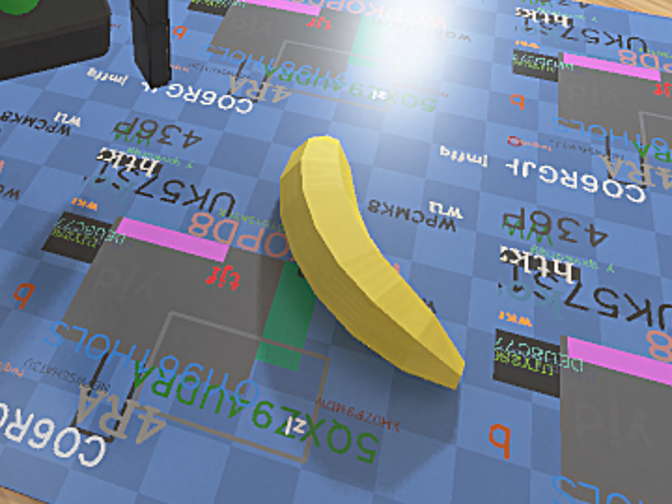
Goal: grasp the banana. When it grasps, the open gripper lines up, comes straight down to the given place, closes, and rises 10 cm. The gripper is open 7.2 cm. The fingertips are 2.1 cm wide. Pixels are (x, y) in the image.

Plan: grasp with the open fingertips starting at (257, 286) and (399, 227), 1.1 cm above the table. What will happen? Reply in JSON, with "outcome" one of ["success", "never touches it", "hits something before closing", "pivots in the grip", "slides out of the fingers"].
{"outcome": "success"}
